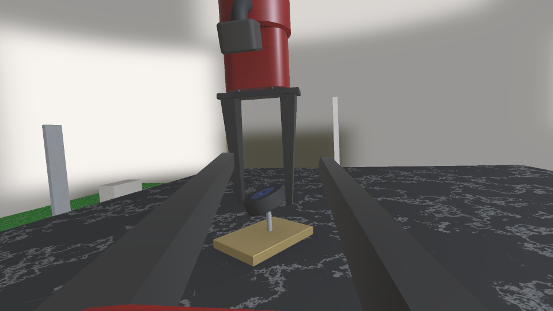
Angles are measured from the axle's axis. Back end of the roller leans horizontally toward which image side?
Left
